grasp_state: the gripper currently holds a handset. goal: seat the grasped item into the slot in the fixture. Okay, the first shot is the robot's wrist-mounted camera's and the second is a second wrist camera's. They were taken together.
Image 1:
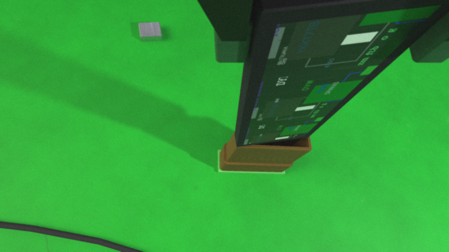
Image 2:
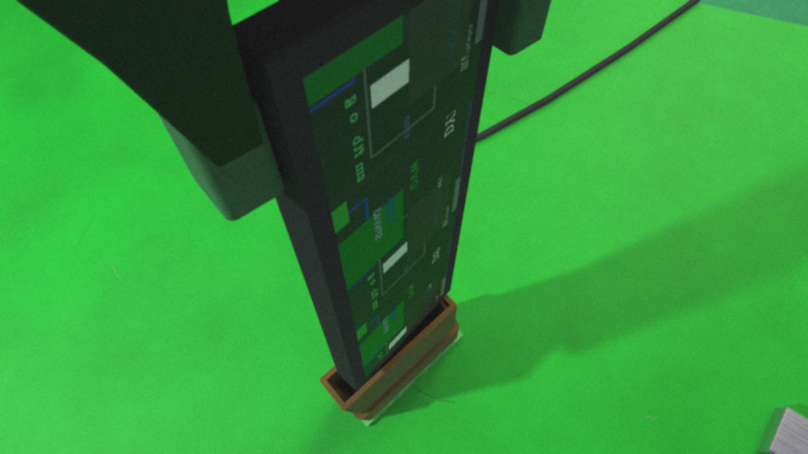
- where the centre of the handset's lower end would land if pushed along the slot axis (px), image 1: (268, 138)
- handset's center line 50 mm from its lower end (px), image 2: (395, 260)
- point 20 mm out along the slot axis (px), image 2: (383, 331)
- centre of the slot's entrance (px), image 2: (389, 341)
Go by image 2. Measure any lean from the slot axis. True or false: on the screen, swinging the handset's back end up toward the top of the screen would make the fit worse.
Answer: True
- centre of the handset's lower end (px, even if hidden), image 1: (271, 136)
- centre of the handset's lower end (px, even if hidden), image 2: (397, 330)
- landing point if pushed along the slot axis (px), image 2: (398, 333)
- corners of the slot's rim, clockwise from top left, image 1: (239, 130), (307, 134), (309, 147), (239, 144)
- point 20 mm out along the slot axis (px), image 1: (285, 128)
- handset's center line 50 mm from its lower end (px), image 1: (287, 110)
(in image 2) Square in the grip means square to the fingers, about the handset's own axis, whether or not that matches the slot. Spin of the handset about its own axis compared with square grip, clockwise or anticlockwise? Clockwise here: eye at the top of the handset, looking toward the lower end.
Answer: anticlockwise
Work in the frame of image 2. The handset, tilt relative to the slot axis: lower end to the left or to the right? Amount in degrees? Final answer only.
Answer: left, 4°
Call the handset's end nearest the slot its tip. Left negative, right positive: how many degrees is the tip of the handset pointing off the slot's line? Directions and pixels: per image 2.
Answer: -4°
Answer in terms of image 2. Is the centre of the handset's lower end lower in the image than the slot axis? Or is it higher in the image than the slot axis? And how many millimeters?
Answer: higher, 3.2 mm
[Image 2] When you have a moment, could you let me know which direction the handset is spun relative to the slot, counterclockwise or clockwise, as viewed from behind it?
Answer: Counterclockwise
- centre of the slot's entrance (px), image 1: (274, 138)
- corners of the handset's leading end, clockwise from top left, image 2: (431, 278), (448, 290), (357, 390), (340, 374)
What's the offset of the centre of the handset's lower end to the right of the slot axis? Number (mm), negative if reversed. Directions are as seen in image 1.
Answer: -4.6
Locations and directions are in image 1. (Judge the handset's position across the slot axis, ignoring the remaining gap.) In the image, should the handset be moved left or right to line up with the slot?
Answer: Right
